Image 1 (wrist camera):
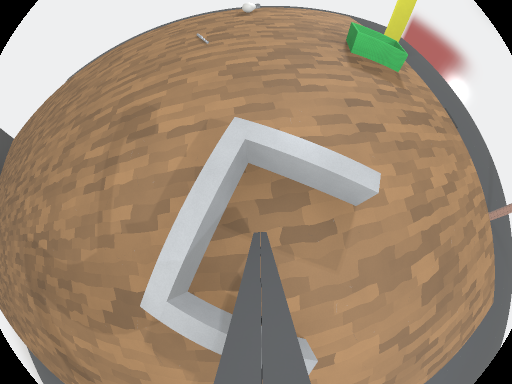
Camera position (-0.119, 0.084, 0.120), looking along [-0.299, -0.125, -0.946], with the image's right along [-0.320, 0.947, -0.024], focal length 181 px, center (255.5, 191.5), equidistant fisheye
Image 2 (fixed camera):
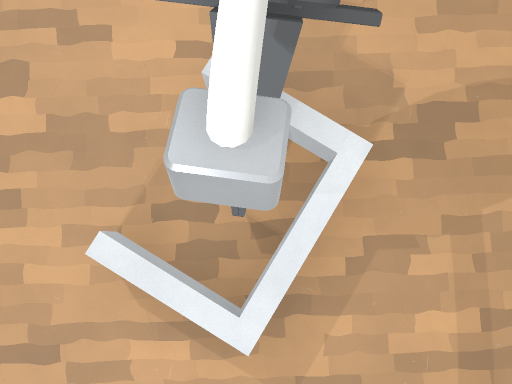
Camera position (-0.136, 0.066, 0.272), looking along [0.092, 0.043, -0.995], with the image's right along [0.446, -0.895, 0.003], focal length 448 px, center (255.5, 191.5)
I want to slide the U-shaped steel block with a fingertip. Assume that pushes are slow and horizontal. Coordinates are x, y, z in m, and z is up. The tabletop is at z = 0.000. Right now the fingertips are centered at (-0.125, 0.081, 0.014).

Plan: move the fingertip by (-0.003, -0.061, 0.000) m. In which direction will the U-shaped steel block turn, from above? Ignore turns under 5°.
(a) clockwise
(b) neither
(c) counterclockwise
b

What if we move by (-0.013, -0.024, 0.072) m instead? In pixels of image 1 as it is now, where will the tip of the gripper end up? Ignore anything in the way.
(185, 135)

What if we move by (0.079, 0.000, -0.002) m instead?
(219, 350)

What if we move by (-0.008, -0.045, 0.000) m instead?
(197, 203)

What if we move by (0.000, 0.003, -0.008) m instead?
(264, 242)
